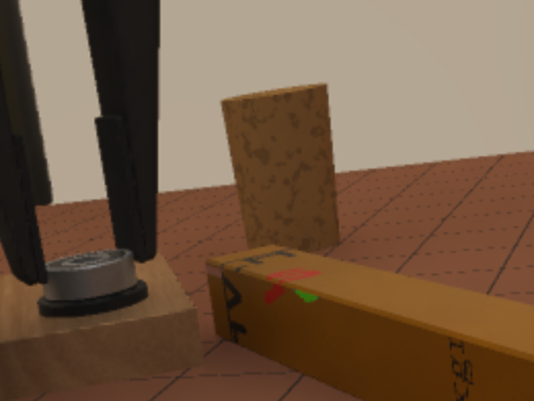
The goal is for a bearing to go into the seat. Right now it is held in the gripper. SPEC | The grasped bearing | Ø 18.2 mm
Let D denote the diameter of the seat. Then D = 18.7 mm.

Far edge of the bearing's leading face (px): x=89, y=281
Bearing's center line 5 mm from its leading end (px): x=86, y=263
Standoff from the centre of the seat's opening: 2.7 mm
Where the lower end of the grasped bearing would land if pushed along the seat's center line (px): x=93, y=302
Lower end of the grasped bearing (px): x=91, y=288
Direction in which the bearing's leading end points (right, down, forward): [0.16, 0.96, 0.22]
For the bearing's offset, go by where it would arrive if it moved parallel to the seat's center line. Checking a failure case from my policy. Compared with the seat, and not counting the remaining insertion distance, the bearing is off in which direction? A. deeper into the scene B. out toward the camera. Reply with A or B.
B
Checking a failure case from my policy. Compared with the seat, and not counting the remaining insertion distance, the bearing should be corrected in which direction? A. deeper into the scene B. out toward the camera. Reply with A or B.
A
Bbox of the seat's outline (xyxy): [47, 280, 136, 302]
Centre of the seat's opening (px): x=91, y=291
